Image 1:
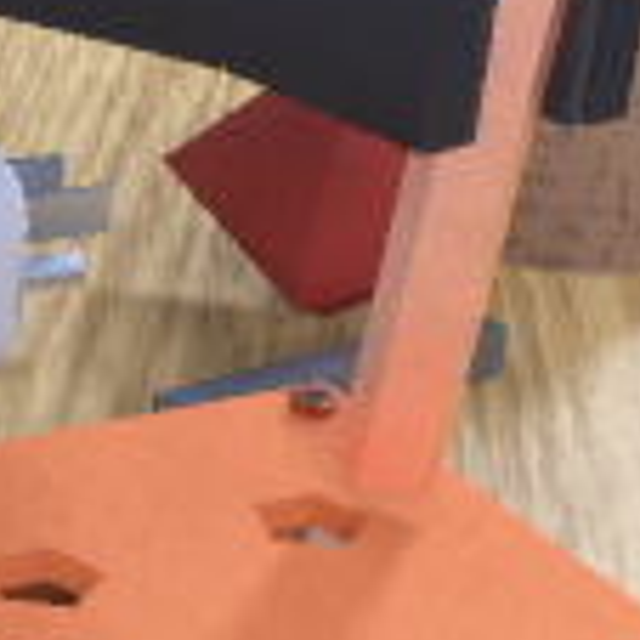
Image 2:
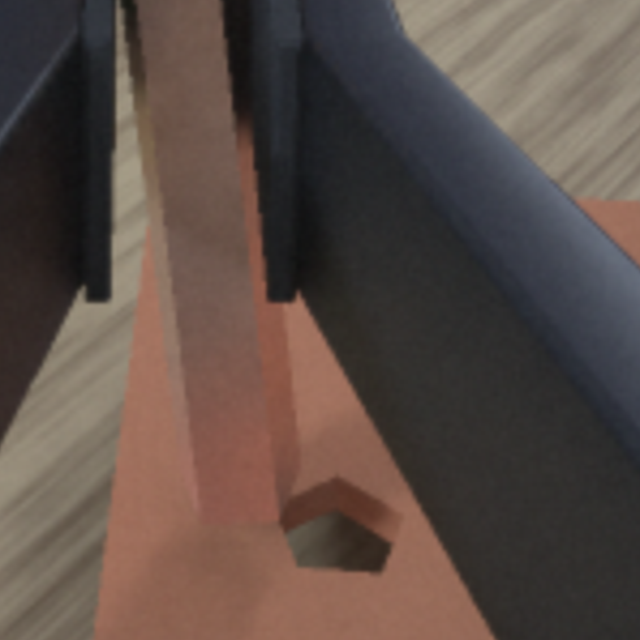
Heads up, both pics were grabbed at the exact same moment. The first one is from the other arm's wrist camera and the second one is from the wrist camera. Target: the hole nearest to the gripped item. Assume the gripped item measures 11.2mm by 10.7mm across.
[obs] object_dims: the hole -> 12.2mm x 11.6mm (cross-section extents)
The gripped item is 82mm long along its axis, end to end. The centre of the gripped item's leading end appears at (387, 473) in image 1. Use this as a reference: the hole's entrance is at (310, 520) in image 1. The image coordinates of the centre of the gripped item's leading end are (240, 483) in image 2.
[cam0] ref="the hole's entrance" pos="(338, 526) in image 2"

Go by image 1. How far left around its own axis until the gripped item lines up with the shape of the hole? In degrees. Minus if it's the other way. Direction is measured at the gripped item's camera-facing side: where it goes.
1.5
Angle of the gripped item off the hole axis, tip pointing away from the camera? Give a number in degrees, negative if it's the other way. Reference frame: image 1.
-4.3
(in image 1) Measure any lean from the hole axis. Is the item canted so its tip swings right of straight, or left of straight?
Left
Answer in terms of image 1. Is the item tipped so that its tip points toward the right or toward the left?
Its tip points toward the left.
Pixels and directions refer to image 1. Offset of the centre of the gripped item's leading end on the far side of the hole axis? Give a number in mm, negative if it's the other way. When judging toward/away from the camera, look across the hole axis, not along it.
6
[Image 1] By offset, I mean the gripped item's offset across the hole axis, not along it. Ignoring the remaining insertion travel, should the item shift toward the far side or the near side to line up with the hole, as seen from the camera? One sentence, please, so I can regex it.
It should shift toward the near side.
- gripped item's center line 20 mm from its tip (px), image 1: (434, 294)
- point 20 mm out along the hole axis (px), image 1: (334, 343)
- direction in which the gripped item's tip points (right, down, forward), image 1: [-0.15, 0.89, 0.44]
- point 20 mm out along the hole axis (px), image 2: (346, 341)
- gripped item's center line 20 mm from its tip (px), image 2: (218, 296)
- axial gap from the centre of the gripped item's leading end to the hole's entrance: 4 mm
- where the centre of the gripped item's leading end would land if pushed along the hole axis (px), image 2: (239, 518)
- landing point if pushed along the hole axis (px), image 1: (383, 505)
